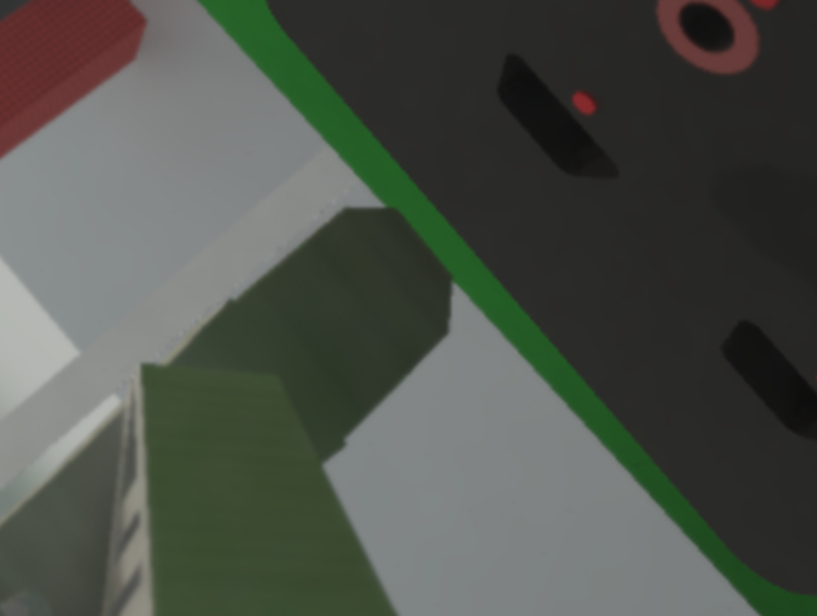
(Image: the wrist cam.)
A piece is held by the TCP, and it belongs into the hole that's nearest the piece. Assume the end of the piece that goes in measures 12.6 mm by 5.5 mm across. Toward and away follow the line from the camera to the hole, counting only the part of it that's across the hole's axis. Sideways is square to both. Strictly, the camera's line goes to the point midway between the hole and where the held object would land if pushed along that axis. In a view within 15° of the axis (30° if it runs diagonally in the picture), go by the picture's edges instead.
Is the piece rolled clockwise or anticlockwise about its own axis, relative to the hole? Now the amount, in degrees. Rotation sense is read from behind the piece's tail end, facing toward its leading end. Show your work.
Across its leading end, its midline runs from [385, 214] to [443, 284]
Matched to the hole, that would run from [385, 214] to [443, 284]
So it's rolled about 0°
=> 0°
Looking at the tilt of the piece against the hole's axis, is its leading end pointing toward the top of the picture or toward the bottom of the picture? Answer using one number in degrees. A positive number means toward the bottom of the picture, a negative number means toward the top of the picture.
0
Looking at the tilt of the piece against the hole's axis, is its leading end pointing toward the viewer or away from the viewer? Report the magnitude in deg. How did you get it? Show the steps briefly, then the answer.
If it were straight, the piece would be seen about 65° from end-on
It's seen about 52° from end-on
Its tail end leans 65 - 52 = 13° toward the viewer, so its leading end points away from the viewer
=> 13° away
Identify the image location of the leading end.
[414, 249]
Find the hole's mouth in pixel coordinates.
[549, 123]
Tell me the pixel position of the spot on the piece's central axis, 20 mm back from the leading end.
[253, 396]
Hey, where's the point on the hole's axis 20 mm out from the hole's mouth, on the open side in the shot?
[393, 266]
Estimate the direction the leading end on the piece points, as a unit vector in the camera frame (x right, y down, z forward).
[0.68, -0.47, 0.57]
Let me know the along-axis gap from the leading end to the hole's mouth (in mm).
17.5
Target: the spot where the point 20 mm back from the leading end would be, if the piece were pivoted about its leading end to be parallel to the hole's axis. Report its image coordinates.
[236, 412]
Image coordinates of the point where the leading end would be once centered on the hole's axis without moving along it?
[414, 247]
